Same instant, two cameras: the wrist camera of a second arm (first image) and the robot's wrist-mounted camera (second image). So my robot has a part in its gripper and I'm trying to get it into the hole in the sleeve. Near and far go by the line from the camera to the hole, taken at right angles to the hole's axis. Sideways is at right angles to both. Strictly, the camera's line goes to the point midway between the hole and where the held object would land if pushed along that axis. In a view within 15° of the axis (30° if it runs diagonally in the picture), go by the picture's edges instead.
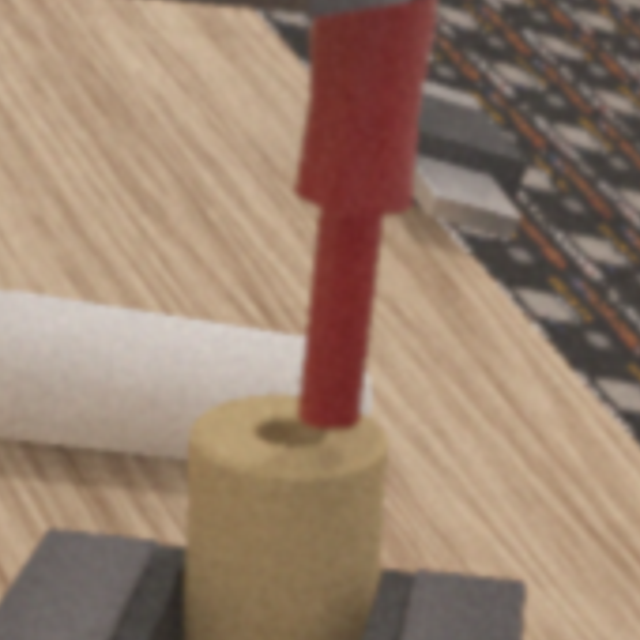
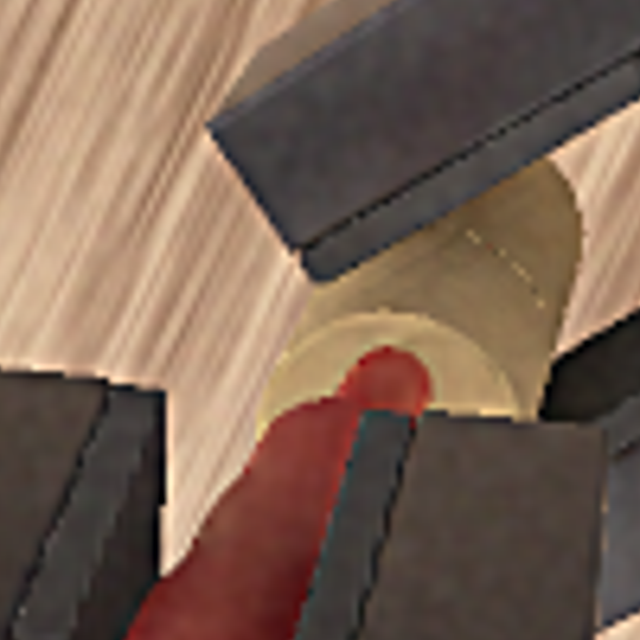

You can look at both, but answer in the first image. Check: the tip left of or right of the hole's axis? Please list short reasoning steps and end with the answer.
Tip at (328, 418), hole at (290, 431)
Gap along the axis ≈ 2.1 mm
Pushed straight in, it lands at (326, 449)
Its miss has a component of 37.3 px right
Scale that way ≈ 15.86 px/mm
Offset = 37.3 / 15.86 = 2.4 mm
=> Right

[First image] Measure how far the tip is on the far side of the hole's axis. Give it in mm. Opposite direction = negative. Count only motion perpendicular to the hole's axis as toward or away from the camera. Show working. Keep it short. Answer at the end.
The first image: tip at (328, 418), hole at (290, 431)
The second image: tip at (390, 387), hole at (389, 442)
Let g be the gap along the axis, d the offset away from the first image's camera, and s the offset to the right in the first image
s ≈ 2.4 mm
In the first image it looks 0.9 mm out along the axis: 0.91 g + 0.41 d = 0.9
In the second image it looks -2.4 mm out along the axis: 0.33 g + 0.83 d - 0.46 s = -2.4
Solving: g = 2.1 mm, d = -2.4 mm
=> -2.4

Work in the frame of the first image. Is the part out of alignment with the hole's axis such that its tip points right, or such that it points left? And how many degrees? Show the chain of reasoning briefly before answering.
Tip at (328, 418)
20 mm back along its center line: (362, 112)
If it were straight, that would be at (345, 111)
The difference has a component of 17.6 px right
At about 17.01 px/mm, that's 17.6 / 17.01 = 1.0 mm
Its tail end leans asin(1.0 / 20) = 3° that way, so its tip points left
=> Left, 3°
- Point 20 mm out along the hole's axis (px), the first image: (304, 130)
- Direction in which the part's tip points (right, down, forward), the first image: [-0.17, 0.89, 0.43]
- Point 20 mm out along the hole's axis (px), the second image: (331, 586)
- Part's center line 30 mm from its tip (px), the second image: (266, 587)
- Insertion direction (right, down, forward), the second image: [-0.04, -0.29, 0.95]
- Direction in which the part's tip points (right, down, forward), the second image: [0.00, -0.26, 0.96]
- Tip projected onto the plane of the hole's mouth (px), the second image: (396, 374)

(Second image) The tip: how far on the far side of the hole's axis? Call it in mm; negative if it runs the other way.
-3.3

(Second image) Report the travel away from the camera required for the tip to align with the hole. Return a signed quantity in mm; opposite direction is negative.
3.3
